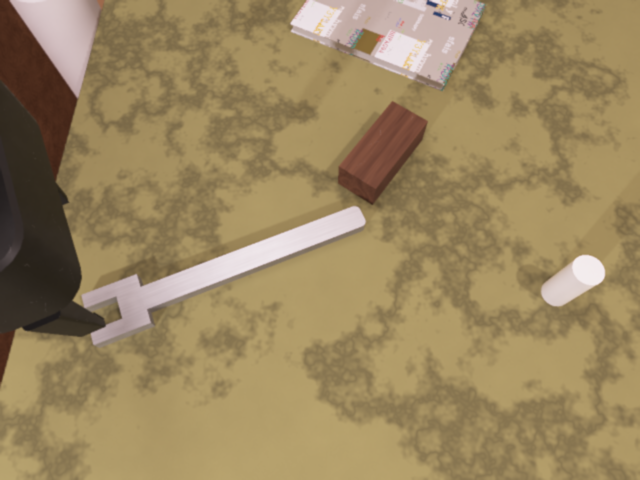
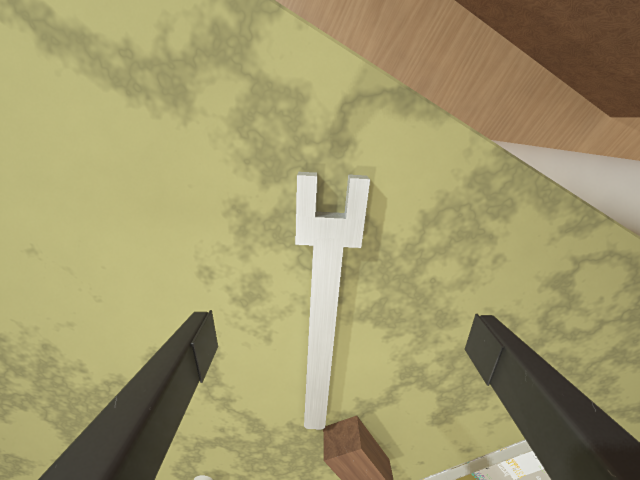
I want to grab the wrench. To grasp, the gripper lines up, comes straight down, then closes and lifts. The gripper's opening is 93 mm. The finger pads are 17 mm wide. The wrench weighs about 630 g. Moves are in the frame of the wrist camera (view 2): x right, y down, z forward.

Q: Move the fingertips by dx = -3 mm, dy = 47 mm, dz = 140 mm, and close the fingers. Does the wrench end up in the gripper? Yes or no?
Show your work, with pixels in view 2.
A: Open fingertips: [272, 331] and [379, 332]
Their height above the table: 6 mm
Way in: clear.
The fingers overlap it by 6 mm from their tips.
Width at the pads: 21 mm
Once gripped, the pads press on it head-on.
Weight: about 630 g
Center of mass: [322, 315], 18 mm horizontally from the middle of where it's gripped
The pads can hold that.
Answer: Yes
